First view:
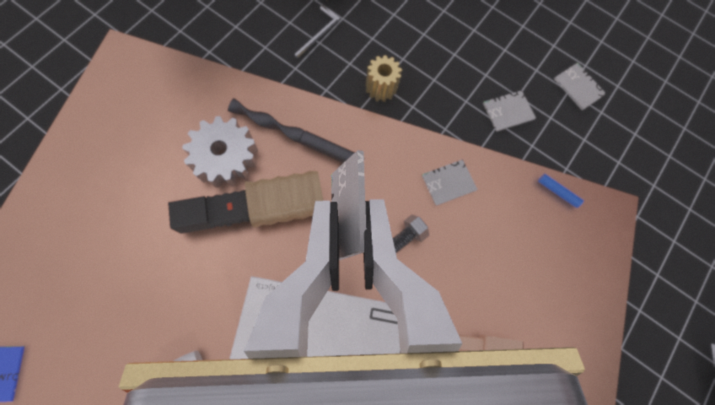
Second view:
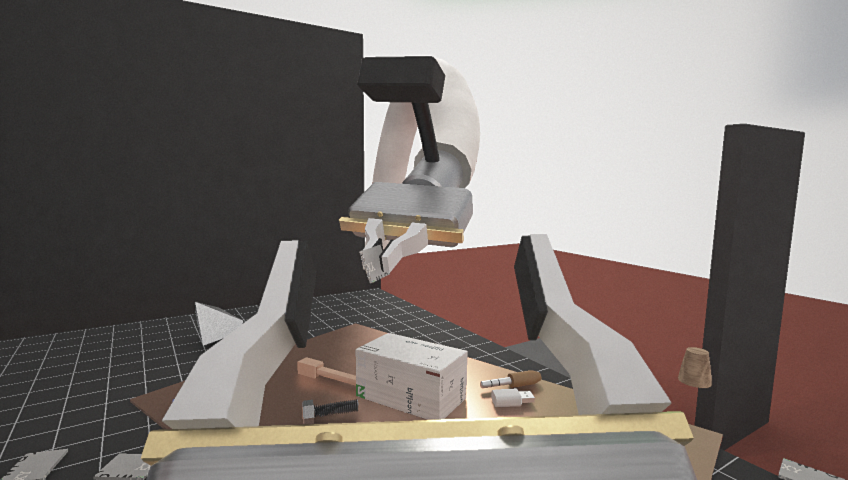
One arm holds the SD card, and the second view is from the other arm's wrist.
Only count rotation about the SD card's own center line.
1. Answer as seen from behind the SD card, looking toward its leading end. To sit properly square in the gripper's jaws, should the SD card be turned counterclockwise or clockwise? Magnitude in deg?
23° counterclockwise

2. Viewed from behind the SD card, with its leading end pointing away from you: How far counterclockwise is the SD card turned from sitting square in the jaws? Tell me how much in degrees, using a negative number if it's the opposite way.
-23

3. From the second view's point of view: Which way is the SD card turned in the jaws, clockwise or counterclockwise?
counterclockwise

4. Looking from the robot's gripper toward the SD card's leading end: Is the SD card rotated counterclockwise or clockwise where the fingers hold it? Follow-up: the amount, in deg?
23° clockwise
